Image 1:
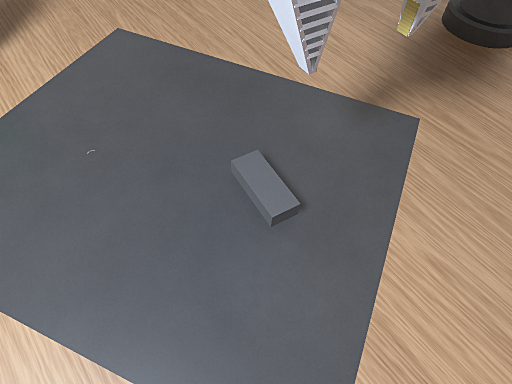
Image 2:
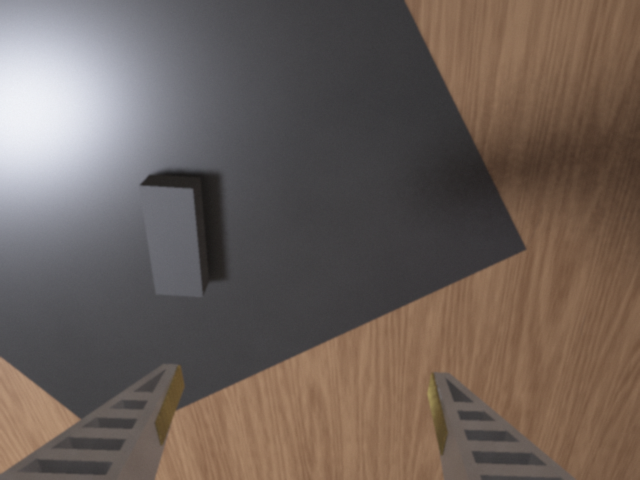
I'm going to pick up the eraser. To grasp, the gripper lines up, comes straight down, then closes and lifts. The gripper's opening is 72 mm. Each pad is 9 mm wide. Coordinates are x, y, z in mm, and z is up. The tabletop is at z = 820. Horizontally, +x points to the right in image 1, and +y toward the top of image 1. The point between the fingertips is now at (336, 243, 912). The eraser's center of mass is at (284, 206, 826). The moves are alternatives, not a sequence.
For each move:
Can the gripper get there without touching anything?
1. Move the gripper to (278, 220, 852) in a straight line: Yes
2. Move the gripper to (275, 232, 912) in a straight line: Yes
